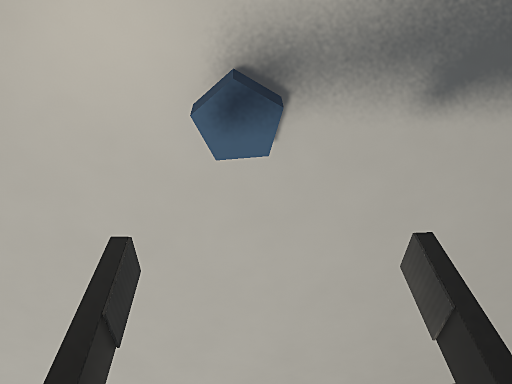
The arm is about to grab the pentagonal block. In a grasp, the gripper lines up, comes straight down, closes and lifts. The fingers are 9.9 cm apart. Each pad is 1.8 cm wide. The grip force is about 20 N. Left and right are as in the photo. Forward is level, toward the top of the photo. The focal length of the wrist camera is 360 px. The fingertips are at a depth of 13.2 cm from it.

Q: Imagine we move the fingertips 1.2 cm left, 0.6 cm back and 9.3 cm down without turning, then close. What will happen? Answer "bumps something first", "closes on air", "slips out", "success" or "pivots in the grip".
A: success

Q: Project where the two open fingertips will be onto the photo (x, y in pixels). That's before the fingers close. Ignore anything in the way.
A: [155, 141] and [326, 140]

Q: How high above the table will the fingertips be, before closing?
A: 0.8 cm

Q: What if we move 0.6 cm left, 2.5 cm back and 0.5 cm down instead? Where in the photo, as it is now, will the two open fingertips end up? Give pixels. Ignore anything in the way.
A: [136, 285] and [371, 281]

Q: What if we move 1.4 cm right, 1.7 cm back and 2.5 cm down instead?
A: [189, 238] and [408, 235]
